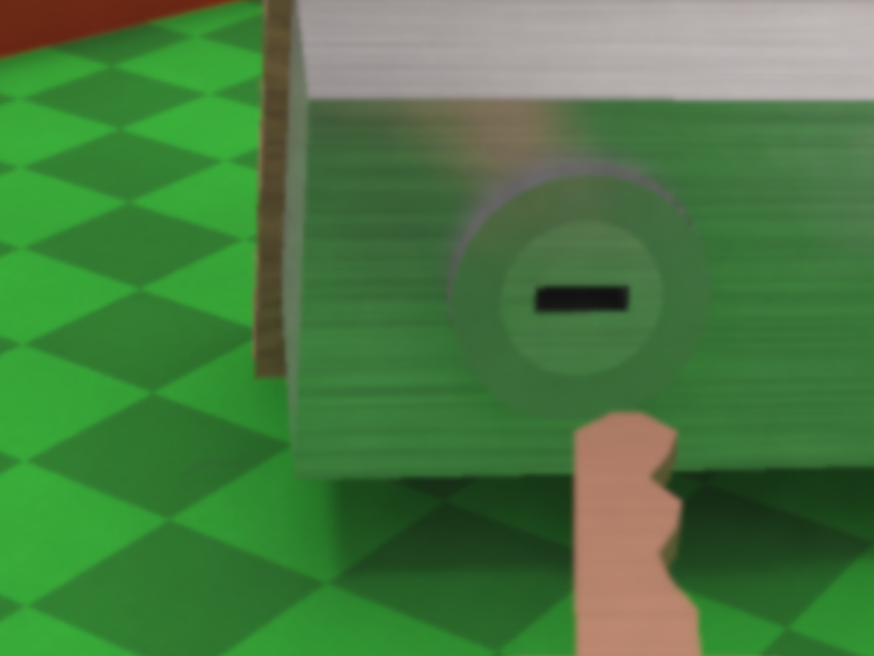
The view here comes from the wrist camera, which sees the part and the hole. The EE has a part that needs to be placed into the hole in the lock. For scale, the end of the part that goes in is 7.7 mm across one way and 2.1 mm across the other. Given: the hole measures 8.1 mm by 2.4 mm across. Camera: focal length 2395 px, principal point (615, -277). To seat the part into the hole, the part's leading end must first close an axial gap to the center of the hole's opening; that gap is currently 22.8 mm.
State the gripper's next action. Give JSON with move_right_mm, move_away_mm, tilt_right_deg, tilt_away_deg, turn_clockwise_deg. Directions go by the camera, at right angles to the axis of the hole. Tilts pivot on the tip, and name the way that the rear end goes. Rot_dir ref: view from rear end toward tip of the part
{"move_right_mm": 0.1, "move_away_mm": 0.0, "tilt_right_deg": 7, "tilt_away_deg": 4, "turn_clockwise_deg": 3}
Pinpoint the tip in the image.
(626, 426)
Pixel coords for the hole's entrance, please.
(582, 298)
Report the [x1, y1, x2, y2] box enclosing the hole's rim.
[533, 284, 630, 313]
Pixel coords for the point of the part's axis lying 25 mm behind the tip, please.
(635, 604)
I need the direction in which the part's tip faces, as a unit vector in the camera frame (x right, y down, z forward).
[-0.02, -0.17, 0.98]
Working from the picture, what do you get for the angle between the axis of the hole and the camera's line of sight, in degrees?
26 degrees
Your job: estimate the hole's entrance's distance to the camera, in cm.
20.7 cm
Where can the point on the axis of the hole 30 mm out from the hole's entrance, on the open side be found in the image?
(643, 473)
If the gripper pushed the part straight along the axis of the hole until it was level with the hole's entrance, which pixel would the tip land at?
(581, 298)
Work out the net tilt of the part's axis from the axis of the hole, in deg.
8 degrees
